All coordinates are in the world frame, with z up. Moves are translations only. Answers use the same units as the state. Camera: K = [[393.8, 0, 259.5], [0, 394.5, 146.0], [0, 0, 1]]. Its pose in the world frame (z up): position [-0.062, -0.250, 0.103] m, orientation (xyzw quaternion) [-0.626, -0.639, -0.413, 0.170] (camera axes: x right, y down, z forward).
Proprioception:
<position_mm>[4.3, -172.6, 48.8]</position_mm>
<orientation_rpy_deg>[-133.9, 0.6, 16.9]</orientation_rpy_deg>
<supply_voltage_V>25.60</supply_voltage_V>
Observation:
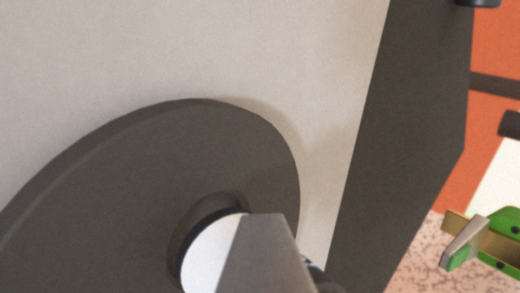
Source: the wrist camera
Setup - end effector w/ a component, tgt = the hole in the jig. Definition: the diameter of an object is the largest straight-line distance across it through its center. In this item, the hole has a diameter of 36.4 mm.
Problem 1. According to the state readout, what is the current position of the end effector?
[4.3, -172.6, 48.8]
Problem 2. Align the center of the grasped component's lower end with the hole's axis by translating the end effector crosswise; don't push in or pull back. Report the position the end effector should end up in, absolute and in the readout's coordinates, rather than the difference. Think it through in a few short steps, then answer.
Now at [4.3, -172.6, 48.8]
Move by [8.6, 11.5, 0.0]
x: 4.3 + 8.6 = 12.9
y: -172.6 + 11.5 = -161.1
z: 48.8 + 0.0 = 48.8
=> [12.9, -161.1, 48.8]
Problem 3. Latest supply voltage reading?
25.60 V
